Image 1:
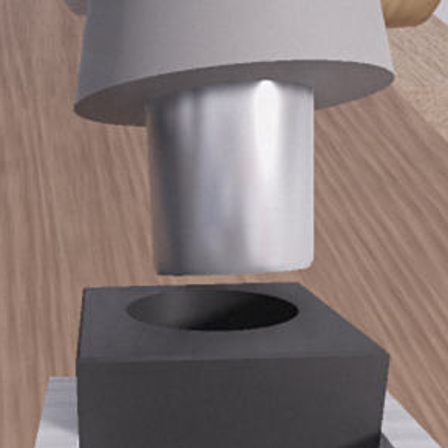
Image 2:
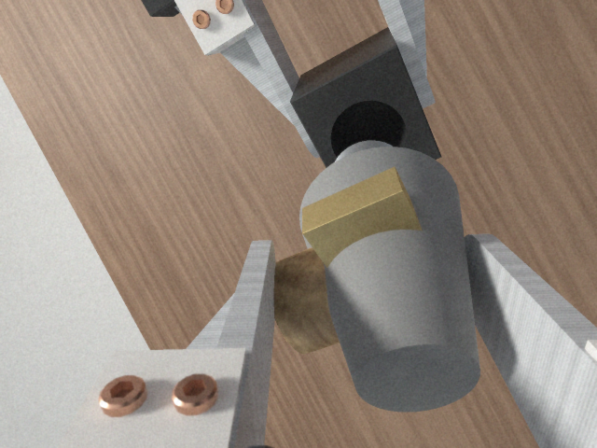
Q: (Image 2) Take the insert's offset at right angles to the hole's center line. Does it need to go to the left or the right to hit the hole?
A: right
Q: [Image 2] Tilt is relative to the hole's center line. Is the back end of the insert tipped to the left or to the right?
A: right
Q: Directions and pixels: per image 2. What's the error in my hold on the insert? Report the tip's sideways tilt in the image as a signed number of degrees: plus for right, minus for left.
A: -4.7°
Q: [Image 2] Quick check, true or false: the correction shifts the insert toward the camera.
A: True
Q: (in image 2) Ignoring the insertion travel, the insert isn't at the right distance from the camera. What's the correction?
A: Bring it closer to the camera.
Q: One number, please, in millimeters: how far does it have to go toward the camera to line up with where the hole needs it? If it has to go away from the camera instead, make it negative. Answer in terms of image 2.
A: +9.0 mm
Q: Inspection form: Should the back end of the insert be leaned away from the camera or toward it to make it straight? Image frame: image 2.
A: The back end should be leaned 7.5° toward the camera.
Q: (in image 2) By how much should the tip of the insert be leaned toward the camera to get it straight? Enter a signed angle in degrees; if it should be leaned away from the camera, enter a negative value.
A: -7.5°
